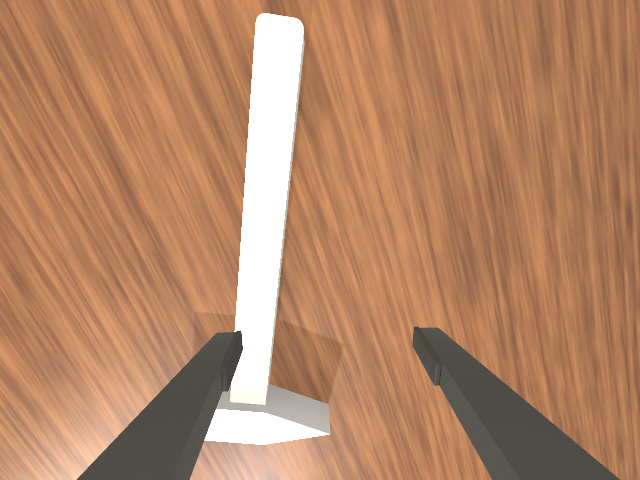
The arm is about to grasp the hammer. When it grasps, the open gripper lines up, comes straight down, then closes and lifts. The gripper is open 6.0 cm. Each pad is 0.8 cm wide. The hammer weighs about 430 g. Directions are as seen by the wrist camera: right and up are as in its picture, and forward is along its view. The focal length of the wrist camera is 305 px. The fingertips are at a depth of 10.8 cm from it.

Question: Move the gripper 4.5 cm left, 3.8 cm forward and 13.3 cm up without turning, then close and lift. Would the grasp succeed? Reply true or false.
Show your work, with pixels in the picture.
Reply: Open fingertips: [168, 32] and [295, 33]
Their height above the table: 1.6 cm
Way in: a finger hits the hammer at [295, 40].
Answer: false

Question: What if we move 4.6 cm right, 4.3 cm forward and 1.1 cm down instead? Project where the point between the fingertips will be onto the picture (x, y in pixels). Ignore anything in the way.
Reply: [417, 331]

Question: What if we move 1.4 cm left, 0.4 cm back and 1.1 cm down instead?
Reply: [287, 374]

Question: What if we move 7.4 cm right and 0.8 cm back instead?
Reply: [555, 345]

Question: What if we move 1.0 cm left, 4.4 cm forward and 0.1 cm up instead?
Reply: [305, 307]

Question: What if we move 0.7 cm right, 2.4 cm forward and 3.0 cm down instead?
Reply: [342, 388]

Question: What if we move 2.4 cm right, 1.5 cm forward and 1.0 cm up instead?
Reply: [385, 300]

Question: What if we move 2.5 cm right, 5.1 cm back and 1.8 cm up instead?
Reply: [472, 326]

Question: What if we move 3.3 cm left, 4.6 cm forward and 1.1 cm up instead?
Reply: [260, 285]
